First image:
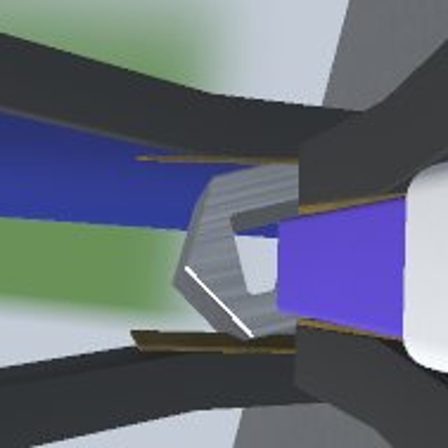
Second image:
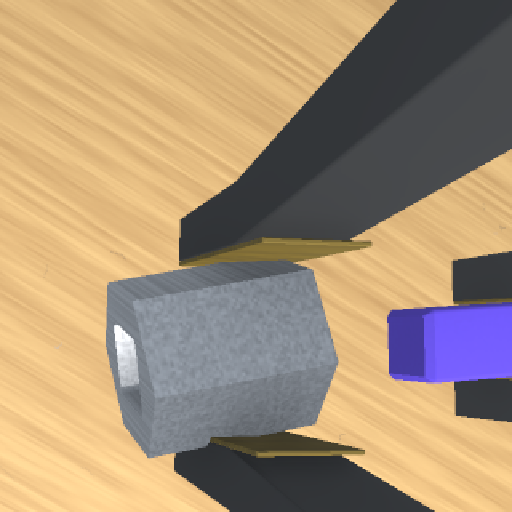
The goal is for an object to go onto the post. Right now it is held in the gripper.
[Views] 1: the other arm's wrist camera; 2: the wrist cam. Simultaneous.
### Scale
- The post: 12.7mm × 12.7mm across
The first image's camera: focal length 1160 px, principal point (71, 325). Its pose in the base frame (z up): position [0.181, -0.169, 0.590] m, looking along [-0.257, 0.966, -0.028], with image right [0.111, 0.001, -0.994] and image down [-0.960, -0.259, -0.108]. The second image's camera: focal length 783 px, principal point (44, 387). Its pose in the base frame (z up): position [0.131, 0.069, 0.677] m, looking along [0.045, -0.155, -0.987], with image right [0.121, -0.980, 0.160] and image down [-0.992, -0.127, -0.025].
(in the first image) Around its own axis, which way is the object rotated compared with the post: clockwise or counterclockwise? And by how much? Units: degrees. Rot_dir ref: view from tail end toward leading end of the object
clockwise, 14.0°
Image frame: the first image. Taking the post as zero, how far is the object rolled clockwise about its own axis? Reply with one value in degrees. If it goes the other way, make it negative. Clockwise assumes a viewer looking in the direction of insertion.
14.0
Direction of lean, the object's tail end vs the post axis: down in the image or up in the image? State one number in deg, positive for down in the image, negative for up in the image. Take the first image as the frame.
6.2
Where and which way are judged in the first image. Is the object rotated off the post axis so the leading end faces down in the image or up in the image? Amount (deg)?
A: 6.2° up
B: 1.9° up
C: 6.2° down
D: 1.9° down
A
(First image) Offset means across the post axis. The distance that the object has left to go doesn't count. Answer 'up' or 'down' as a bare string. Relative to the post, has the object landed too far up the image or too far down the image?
up
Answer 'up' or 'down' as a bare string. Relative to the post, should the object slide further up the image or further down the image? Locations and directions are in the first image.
down
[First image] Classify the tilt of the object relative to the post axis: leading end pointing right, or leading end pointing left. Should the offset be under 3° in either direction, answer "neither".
neither
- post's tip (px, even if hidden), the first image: (322, 265)
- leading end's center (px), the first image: (279, 245)
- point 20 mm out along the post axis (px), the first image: (292, 265)
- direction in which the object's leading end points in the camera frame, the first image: [-0.01, -0.05, -1.00]
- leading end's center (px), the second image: (293, 337)
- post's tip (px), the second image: (405, 345)
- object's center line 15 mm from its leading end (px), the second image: (208, 353)
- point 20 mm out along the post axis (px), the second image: (298, 354)
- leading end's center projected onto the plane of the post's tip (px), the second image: (411, 328)
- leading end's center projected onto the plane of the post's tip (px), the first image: (310, 243)
